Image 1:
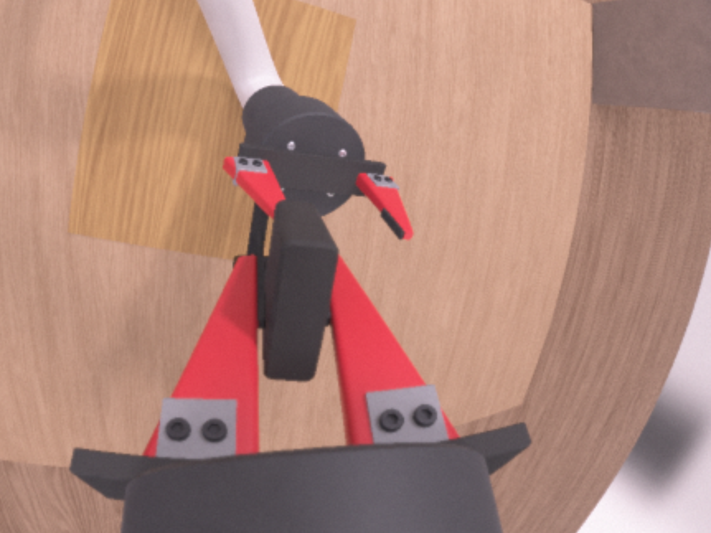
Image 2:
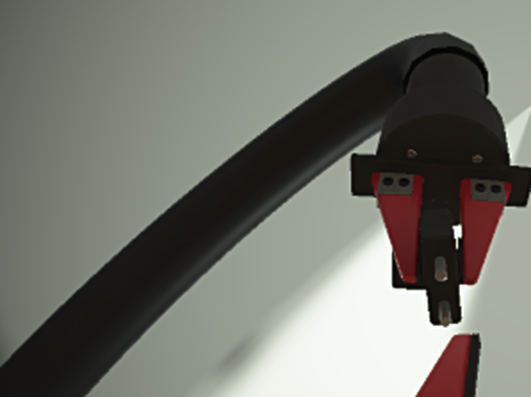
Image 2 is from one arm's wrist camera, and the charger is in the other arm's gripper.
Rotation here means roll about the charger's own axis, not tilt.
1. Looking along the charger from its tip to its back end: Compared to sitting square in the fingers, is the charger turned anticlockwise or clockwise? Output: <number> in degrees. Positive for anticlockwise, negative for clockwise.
8.5

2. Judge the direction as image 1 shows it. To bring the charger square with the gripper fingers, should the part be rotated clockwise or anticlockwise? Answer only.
Anticlockwise
